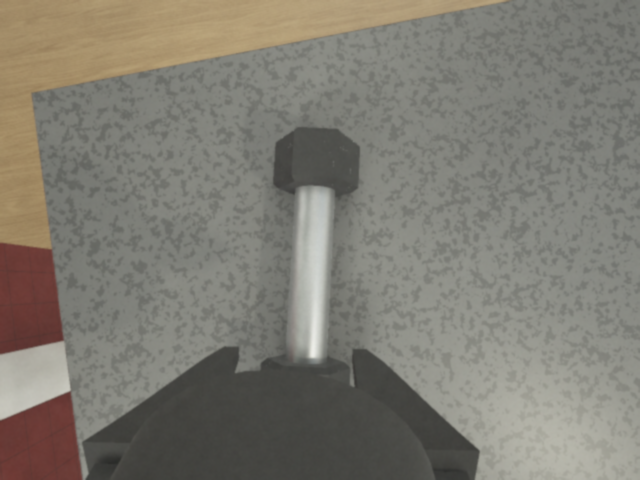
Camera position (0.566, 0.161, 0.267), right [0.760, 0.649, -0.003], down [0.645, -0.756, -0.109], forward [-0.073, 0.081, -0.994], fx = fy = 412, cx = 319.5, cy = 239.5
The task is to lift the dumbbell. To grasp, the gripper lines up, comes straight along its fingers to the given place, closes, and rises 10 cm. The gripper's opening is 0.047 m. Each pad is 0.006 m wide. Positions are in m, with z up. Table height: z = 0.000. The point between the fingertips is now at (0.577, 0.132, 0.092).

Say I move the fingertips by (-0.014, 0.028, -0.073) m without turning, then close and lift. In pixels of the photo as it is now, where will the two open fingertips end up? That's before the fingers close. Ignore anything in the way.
(276, 280) and (355, 281)

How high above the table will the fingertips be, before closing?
0.018 m

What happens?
It's held firmly, and lifts cleanly.

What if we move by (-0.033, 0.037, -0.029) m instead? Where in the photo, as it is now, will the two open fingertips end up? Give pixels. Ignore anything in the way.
(250, 241) and (344, 243)

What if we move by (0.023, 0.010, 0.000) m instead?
(297, 369) and (410, 371)
